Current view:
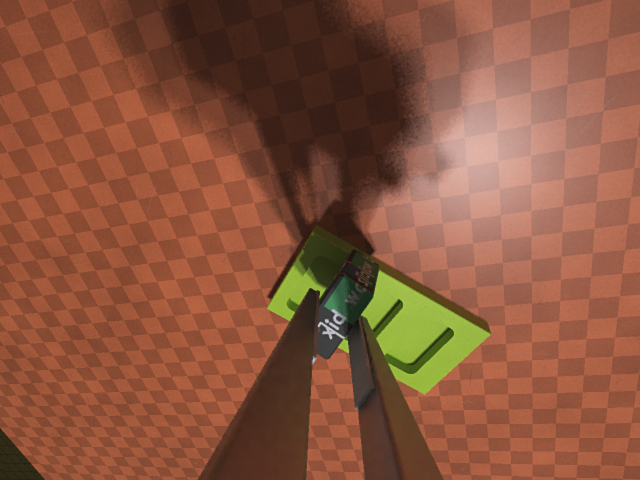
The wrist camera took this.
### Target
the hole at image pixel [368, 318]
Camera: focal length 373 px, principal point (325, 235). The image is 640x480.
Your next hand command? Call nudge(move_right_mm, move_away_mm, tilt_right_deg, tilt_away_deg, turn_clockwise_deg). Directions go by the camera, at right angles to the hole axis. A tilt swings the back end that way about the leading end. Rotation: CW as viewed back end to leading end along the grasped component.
nudge(10.6, 18.8, 3, 15, 0)
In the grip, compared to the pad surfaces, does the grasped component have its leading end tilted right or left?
Right
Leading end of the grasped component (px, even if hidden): (348, 284)
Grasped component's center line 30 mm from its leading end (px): (335, 314)
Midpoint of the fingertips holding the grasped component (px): (333, 309)
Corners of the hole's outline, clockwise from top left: (371, 283), (406, 303), (365, 350), (333, 332)
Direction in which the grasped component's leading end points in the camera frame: [0.20, -0.20, 0.96]
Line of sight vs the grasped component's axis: 21°
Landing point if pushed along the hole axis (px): (349, 279)
